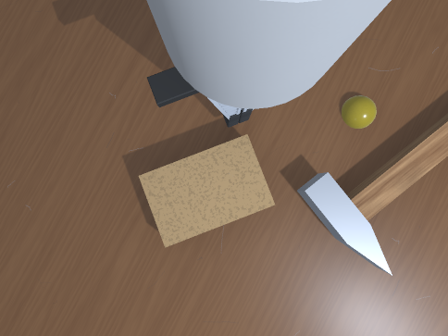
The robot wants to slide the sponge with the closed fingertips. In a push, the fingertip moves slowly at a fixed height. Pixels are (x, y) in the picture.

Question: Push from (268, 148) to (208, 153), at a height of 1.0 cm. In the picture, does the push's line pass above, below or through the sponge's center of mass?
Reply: Above it

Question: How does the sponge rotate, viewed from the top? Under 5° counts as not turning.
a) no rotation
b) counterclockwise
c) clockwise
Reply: b
